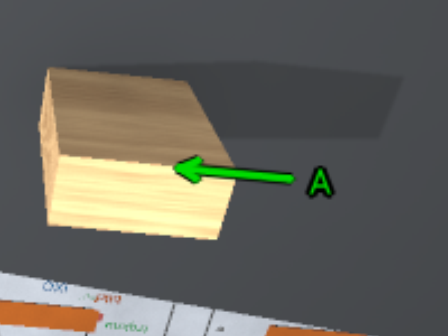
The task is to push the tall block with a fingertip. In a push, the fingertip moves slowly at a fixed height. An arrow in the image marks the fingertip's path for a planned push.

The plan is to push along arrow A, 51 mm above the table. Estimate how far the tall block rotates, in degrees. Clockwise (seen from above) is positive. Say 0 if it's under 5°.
0
